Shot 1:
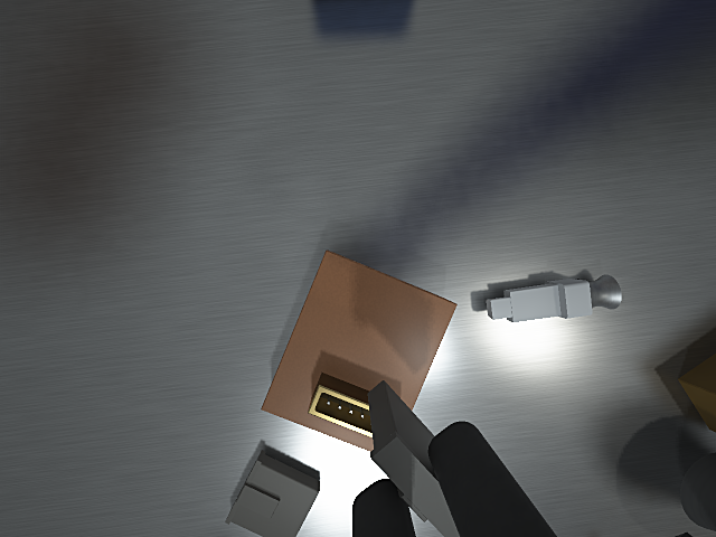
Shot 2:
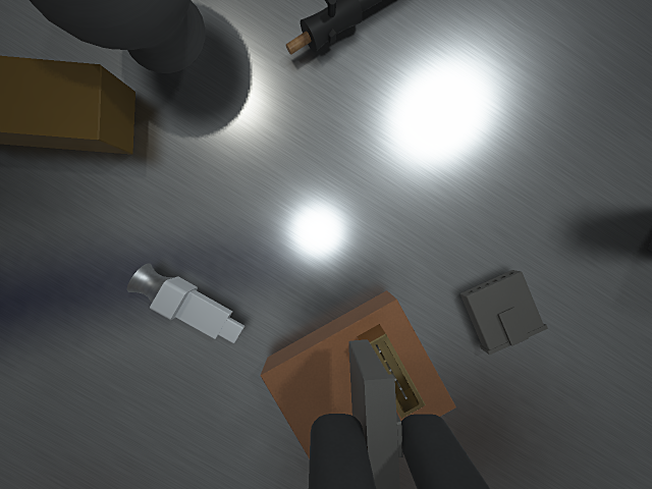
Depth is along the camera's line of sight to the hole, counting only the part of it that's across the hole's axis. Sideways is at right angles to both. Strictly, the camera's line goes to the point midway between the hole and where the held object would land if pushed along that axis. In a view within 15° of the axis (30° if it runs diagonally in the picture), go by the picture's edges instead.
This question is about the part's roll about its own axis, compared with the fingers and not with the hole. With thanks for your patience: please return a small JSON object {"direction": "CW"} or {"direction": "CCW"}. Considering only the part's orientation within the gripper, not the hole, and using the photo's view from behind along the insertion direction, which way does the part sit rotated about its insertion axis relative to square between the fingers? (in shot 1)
{"direction": "CCW"}
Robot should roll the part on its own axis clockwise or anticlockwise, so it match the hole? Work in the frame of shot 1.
anticlockwise
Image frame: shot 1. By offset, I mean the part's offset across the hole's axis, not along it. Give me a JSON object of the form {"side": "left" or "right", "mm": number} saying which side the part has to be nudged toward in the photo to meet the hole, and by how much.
{"side": "left", "mm": 15.2}
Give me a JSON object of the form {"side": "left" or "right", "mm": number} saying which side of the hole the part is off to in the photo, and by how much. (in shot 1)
{"side": "right", "mm": 15.2}
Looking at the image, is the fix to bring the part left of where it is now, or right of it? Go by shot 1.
The fix is to bring it left.
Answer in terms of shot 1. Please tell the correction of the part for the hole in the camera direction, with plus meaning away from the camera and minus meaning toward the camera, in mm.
+2.5 mm
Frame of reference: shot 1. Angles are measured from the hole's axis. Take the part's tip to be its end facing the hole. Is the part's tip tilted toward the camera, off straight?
Yes.
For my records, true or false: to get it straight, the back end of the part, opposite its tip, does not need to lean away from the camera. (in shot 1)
True
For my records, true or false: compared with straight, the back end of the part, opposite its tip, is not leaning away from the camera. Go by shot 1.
False
